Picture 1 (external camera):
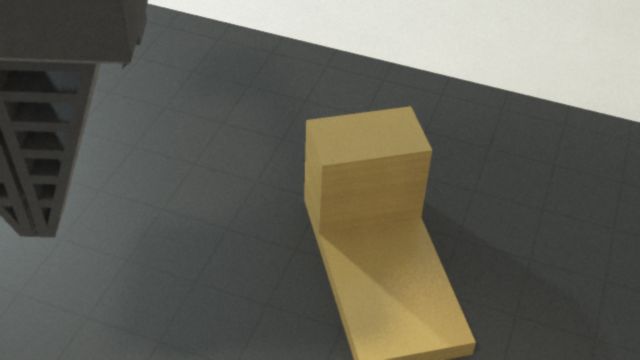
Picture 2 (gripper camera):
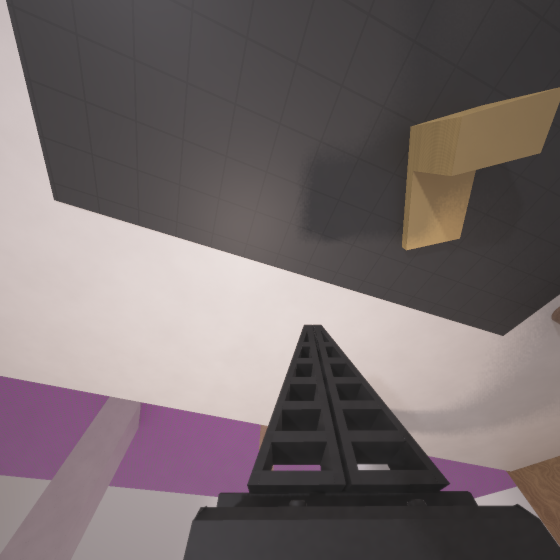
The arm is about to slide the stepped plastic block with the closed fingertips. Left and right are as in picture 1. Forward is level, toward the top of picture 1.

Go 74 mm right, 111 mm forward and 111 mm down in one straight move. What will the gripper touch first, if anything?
The stepped plastic block
